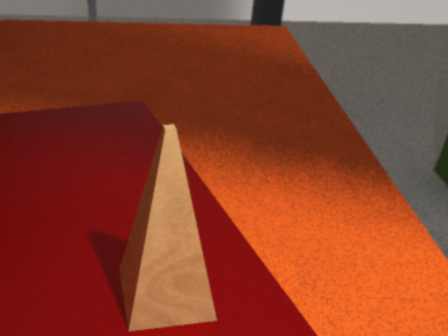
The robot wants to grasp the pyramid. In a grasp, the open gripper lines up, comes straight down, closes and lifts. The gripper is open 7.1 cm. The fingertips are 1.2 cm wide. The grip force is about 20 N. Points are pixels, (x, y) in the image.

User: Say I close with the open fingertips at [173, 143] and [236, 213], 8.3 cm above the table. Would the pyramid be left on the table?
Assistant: Yes.
